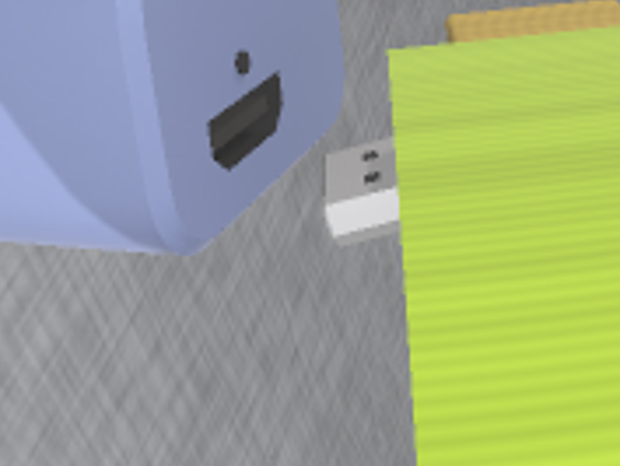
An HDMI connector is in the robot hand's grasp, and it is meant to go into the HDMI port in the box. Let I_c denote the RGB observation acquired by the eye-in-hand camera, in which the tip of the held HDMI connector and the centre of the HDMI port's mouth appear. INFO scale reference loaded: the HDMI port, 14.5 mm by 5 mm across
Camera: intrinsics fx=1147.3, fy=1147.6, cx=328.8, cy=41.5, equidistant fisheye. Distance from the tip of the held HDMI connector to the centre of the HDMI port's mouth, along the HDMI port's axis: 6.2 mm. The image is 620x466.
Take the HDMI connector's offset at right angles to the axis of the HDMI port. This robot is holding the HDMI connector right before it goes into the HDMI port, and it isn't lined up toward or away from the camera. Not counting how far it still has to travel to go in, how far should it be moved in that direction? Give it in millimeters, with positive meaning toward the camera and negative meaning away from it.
+3.3 mm

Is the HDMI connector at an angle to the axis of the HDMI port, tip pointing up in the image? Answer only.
No

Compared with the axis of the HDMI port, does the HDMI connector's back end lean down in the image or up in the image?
Up

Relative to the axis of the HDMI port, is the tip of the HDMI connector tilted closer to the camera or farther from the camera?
Closer

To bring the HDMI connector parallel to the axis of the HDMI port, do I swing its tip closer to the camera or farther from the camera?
Farther

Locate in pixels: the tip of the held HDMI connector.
(329, 203)

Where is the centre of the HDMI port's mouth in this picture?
(249, 122)

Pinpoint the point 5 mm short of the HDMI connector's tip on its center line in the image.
(386, 188)

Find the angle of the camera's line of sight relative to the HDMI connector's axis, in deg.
85°

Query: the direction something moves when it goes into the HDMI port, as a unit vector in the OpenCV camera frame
[-0.93, 0.02, 0.37]

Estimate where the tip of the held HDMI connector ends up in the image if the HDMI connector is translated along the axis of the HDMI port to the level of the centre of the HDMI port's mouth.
(263, 201)
